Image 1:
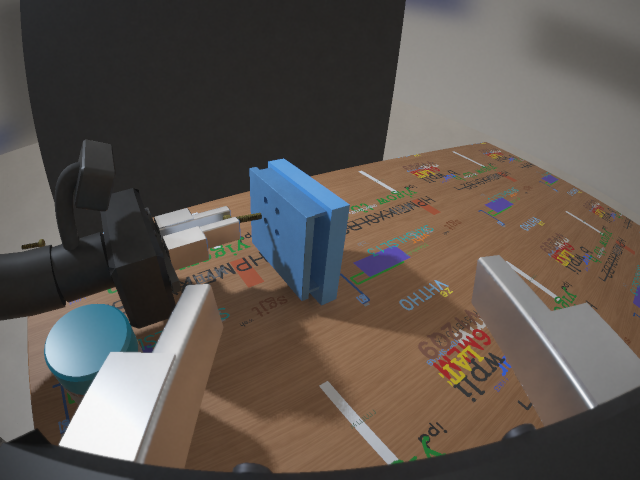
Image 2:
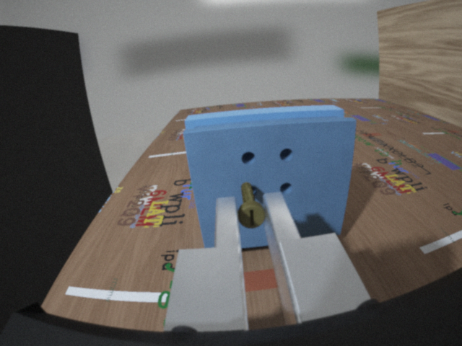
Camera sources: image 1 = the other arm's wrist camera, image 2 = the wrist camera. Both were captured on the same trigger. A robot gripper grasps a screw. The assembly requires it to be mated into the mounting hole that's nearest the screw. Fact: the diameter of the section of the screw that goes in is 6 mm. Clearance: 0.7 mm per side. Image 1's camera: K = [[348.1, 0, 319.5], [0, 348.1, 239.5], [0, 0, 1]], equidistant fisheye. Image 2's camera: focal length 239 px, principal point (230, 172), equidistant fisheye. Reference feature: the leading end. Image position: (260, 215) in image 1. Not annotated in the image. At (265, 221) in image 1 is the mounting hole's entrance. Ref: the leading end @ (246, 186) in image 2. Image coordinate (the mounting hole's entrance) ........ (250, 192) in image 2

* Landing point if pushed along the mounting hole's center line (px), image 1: (264, 214)
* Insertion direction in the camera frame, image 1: [0.82, -0.28, 0.50]
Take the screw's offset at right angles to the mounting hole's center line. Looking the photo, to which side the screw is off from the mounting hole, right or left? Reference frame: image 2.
Left
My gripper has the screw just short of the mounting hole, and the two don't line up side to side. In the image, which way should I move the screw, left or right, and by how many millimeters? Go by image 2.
Right, 1.8 mm
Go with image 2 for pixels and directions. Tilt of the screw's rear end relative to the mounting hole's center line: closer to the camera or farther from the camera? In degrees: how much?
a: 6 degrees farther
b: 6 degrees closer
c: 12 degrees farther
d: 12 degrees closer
b
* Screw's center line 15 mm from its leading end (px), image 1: (244, 218)
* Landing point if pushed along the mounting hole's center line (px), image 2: (245, 183)
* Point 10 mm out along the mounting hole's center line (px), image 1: (255, 224)
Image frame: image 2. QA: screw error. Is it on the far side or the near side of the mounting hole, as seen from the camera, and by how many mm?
Near side, 6.0 mm
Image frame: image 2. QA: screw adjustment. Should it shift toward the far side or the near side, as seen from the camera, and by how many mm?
Far side, 6.0 mm
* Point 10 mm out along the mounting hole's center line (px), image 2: (252, 201)
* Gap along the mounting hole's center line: 3.9 mm
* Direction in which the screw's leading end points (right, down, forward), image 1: [0.81, -0.19, 0.55]
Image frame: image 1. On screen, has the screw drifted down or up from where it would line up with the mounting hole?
Up
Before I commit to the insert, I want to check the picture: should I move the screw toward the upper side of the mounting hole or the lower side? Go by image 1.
Move it toward the lower side in the picture.
